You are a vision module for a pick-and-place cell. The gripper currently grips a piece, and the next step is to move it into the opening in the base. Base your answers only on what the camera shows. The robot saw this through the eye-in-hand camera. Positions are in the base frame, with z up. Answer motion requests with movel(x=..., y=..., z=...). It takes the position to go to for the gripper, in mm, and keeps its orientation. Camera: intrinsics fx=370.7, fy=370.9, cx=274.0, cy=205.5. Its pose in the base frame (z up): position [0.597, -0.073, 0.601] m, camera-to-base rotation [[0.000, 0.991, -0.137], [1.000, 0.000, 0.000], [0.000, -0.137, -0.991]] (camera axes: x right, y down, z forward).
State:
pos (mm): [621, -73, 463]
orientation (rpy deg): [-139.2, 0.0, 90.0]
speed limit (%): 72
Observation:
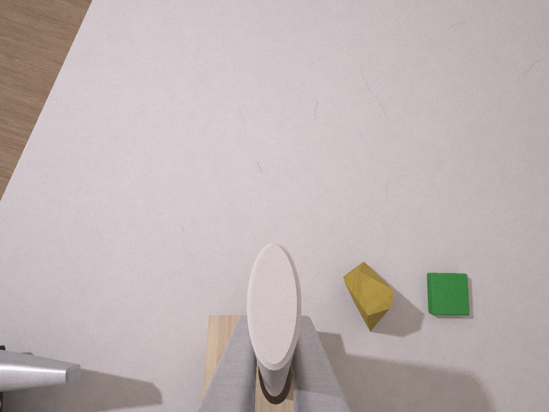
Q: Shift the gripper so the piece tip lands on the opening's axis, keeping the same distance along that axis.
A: movel(x=622, y=-72, z=463)
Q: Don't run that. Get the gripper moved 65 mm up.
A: movel(x=621, y=-73, z=528)
